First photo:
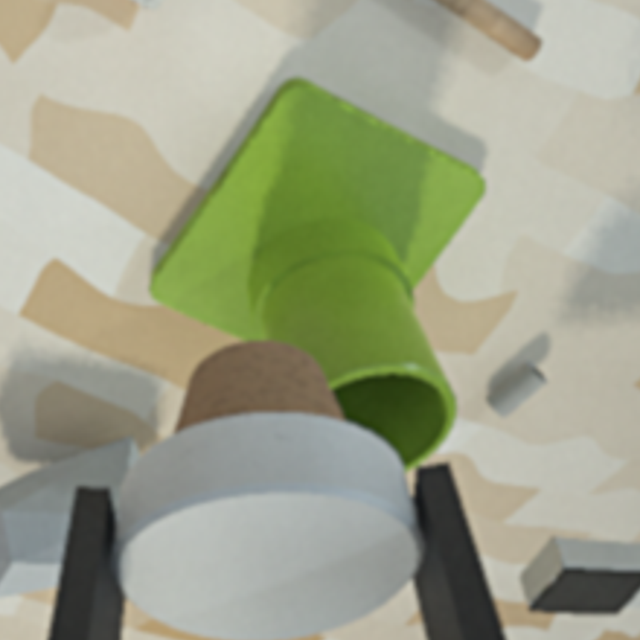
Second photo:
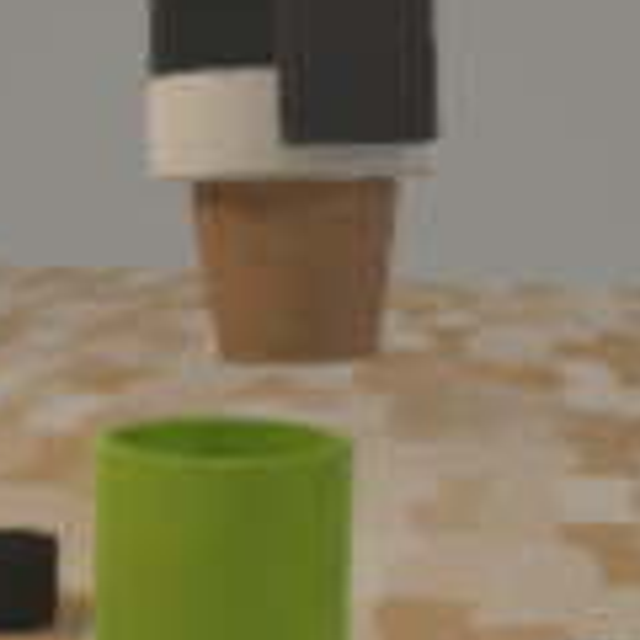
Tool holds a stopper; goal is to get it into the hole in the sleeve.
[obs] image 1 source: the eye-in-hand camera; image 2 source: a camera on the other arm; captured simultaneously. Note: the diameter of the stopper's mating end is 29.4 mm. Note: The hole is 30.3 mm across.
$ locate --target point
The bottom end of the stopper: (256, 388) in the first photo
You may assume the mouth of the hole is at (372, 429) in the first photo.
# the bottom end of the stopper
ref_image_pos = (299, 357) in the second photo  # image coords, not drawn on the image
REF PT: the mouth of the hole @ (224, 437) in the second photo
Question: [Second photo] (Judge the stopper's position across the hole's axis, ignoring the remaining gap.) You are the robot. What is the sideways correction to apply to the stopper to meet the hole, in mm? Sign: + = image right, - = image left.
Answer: -10.1 mm
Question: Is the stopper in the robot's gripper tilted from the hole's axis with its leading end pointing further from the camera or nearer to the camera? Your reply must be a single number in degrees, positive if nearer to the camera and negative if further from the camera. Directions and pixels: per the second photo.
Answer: 2
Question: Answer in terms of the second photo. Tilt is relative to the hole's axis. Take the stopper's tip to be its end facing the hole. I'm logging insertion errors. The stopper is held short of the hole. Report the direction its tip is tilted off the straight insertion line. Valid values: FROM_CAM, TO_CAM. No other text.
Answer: TO_CAM
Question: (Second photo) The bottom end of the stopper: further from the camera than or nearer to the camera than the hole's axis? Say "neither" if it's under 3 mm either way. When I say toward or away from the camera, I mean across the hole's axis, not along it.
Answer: Further
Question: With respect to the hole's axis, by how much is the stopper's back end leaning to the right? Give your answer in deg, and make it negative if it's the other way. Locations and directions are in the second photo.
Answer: -3
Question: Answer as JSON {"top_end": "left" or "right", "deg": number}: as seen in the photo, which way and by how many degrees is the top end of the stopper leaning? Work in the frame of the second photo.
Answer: {"top_end": "left", "deg": 3}
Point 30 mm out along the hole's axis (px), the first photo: (408, 539)
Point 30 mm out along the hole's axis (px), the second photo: (229, 208)
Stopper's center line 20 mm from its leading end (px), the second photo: (294, 220)
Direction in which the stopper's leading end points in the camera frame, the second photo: [0.03, 0.99, 0.11]
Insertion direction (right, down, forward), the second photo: [-0.02, 0.99, 0.14]
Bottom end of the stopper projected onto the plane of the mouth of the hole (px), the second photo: (298, 404)
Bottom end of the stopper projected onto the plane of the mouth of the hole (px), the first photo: (252, 364)
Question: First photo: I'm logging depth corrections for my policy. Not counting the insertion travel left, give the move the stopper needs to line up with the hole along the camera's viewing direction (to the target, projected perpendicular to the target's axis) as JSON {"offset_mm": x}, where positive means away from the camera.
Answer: {"offset_mm": 24.5}
